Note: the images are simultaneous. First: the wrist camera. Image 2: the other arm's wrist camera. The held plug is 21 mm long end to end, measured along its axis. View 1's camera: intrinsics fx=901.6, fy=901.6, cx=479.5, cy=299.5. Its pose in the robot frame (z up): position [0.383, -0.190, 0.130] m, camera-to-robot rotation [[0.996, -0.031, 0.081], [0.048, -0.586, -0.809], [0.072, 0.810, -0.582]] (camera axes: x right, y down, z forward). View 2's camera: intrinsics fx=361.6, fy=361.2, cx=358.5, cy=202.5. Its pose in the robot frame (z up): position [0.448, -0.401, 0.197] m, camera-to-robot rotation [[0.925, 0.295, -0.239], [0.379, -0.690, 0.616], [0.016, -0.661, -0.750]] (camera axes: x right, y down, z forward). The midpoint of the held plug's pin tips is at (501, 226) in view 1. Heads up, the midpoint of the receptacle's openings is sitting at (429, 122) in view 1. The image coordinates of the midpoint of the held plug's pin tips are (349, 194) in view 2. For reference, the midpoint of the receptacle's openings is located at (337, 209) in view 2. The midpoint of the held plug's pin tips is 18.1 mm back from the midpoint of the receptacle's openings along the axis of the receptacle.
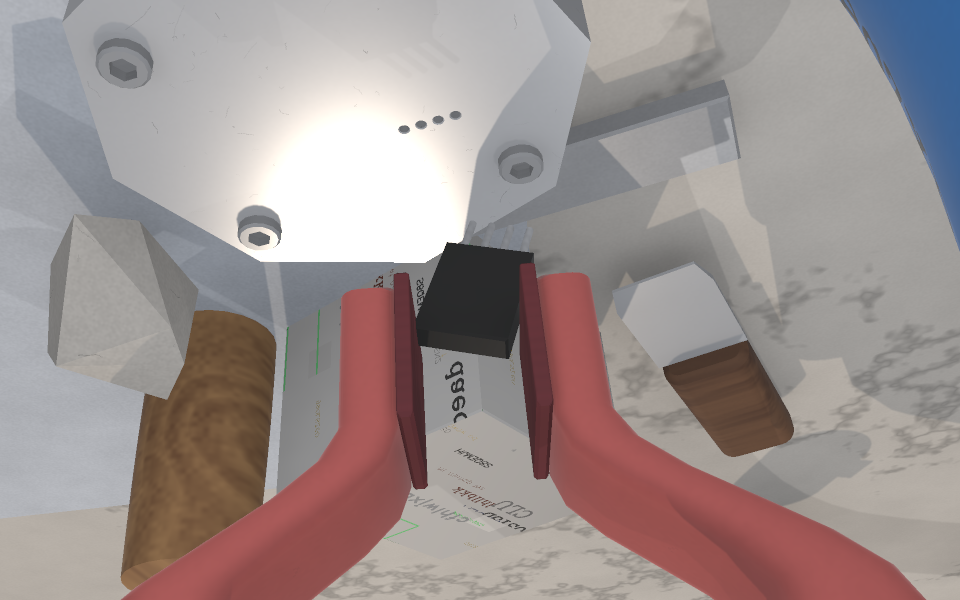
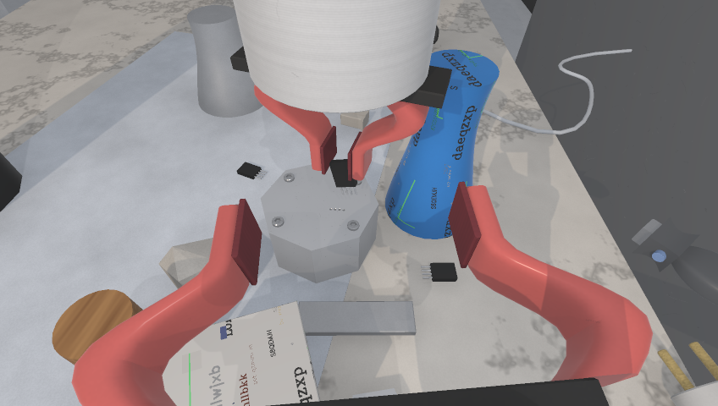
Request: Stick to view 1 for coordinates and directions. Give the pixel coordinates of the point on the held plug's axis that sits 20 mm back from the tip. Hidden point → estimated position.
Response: (462, 337)
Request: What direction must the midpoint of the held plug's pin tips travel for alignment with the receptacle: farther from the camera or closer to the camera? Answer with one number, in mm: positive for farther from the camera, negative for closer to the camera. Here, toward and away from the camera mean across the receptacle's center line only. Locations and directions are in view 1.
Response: -2.3
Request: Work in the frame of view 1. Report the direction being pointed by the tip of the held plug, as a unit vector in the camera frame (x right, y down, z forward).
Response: [0.24, -0.70, 0.68]
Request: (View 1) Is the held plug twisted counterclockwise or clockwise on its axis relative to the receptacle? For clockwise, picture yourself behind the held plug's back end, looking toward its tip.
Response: Clockwise
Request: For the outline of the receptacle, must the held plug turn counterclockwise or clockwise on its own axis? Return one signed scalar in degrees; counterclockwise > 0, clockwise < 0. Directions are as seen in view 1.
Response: +13
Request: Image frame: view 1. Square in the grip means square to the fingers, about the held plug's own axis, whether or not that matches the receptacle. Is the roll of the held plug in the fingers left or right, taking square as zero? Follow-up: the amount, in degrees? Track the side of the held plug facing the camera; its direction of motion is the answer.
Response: 0°
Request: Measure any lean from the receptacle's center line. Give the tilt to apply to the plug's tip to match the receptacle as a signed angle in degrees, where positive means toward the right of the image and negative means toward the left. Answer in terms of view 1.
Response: -17°
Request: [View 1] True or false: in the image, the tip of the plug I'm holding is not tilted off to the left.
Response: True
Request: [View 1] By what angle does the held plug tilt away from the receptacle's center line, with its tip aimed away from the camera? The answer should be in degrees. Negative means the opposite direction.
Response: +9
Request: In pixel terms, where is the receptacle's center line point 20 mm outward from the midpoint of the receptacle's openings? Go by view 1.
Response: (435, 231)
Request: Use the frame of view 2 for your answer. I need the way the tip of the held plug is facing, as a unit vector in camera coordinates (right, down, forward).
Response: [0.23, 0.80, 0.55]
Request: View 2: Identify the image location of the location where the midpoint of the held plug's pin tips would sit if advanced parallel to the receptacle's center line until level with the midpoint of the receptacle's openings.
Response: (349, 215)
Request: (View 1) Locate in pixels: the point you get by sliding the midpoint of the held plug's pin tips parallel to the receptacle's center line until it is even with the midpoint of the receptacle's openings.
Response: (490, 129)
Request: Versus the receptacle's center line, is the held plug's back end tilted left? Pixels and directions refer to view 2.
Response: Yes
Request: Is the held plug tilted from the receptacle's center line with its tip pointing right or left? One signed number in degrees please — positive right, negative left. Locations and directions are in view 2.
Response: +13
